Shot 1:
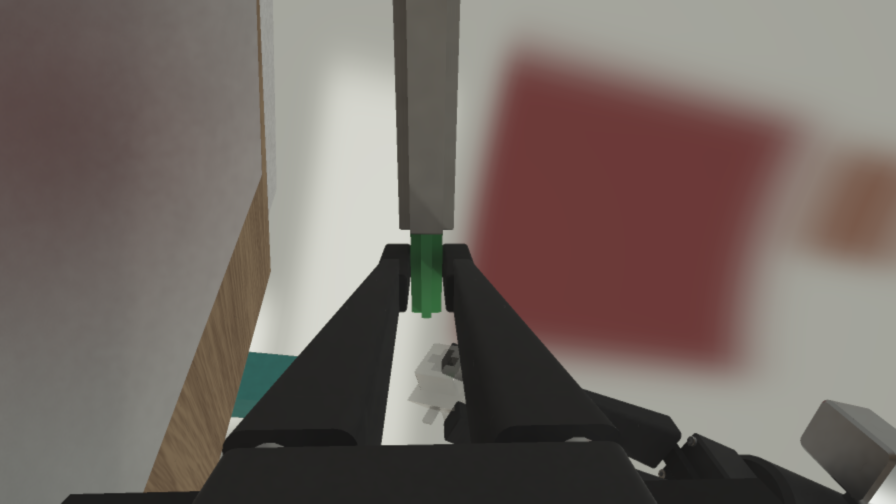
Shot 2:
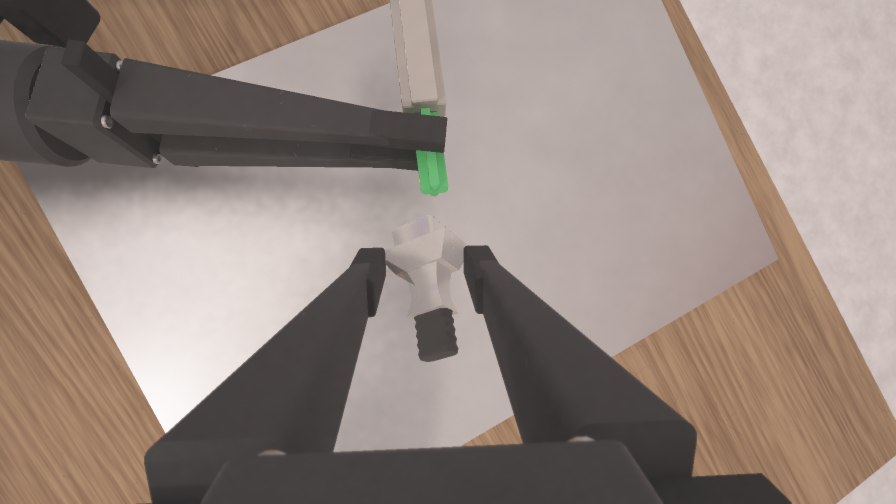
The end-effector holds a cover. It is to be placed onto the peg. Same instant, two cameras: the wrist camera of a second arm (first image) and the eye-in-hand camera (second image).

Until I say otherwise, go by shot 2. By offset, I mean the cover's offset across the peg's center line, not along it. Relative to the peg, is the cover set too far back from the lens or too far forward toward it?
Too far forward toward the lens, 7 mm.
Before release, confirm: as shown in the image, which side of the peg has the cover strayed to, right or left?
Left
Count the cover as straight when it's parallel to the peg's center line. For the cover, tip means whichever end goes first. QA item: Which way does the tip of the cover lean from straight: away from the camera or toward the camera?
The tip leans 15° away from the camera.
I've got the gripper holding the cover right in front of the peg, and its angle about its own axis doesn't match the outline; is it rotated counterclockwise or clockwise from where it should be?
It's rotated 29° counterclockwise from where it should be.
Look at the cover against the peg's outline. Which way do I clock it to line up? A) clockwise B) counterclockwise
A
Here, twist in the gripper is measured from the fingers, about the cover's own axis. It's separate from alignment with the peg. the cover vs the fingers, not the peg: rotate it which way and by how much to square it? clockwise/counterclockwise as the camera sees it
clockwise, 30°
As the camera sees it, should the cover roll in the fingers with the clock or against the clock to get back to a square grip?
with the clock
